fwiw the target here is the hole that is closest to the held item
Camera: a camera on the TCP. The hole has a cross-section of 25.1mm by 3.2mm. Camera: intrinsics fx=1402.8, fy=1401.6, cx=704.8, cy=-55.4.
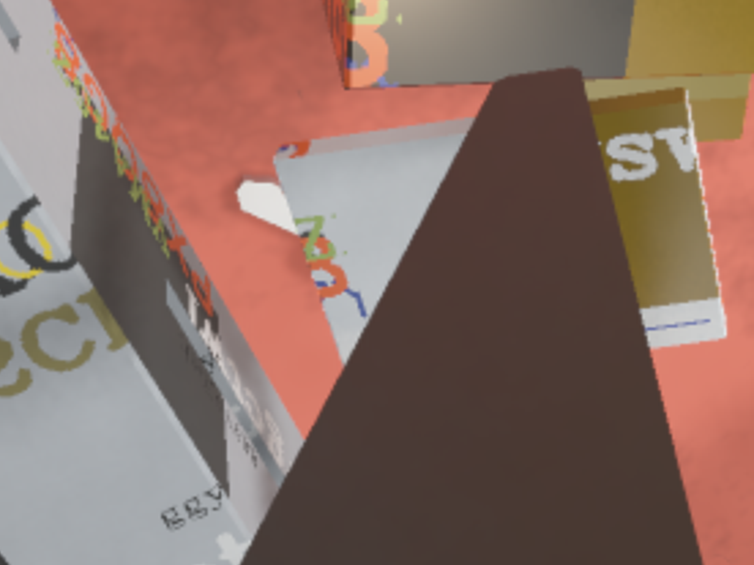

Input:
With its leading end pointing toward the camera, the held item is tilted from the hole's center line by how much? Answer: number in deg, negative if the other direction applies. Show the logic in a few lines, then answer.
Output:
If it were straight, the held item would be seen about 82° from end-on
It's seen about 72° from end-on
Its rear end leans 82 - 72 = 10° toward the camera, so its leading end points away from the camera
Answer: -10
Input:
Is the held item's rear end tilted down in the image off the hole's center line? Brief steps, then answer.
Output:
Leading end at [315, 272]
30 mm back along its center line: [682, 220]
If it were straight, that would be at [654, 122]
The difference has a component of 100.6 px down in the image
At about 12.2 px/mm, that's 100.6 / 12.2 = 8.2 mm
Its rear end leans asin(8.2 / 30) = 16° that way, so its leading end points up in the image
Answer: yes
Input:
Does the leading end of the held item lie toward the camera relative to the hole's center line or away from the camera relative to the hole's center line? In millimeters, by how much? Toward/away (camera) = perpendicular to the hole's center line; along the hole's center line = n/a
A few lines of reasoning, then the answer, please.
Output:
Leading end at [315, 272], hole at [232, 400]
Gap along the axis ≈ 10.6 mm
Pushed straight in, it lands at [187, 329]
Its miss has a component of 16.7 px toward the camera
Scale that way ≈ 2.99 px/mm
Offset = 16.7 / 2.99 = 5.6 mm
Answer: toward, 5.6 mm
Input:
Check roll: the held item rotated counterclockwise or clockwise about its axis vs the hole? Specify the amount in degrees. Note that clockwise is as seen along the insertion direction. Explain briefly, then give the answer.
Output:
Across its leading end, its midline runs from [274, 152] to [352, 381]
Matched to the hole, that would run from [274, 152] to [352, 381]
So it's rolled about 0°
Answer: 0°
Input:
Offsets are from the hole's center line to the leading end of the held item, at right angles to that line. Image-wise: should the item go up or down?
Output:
Down
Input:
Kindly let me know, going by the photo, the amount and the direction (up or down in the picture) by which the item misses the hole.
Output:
Up, 6.7 mm
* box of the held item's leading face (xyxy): [271, 144, 354, 390]
